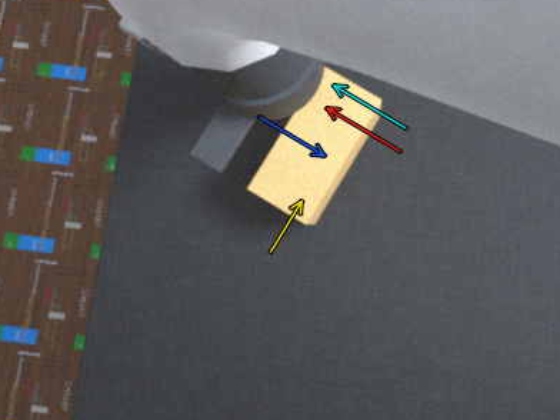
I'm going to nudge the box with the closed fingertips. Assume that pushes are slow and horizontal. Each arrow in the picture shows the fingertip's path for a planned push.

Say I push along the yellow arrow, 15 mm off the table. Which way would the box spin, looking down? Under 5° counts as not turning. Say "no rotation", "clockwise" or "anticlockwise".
no rotation
